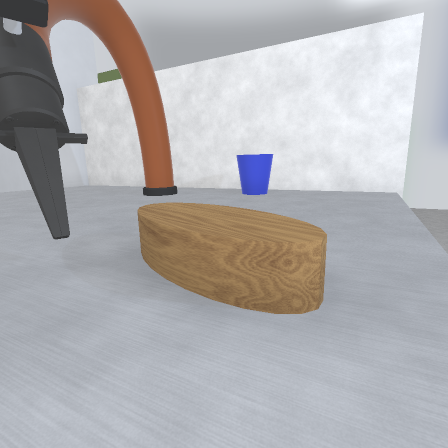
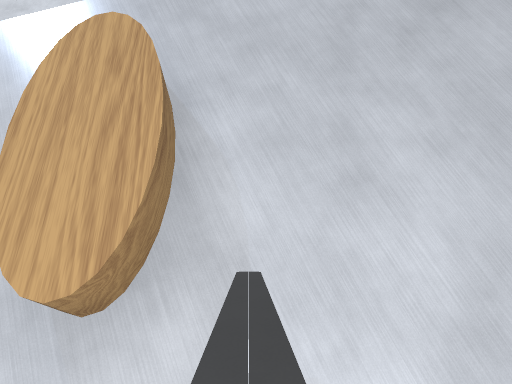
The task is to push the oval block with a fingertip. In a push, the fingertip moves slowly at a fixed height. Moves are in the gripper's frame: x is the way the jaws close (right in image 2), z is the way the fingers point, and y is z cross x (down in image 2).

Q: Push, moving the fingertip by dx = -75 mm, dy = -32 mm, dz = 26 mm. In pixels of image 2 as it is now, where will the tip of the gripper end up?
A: (110, 199)

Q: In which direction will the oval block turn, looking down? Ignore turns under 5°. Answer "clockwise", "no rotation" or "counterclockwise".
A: clockwise
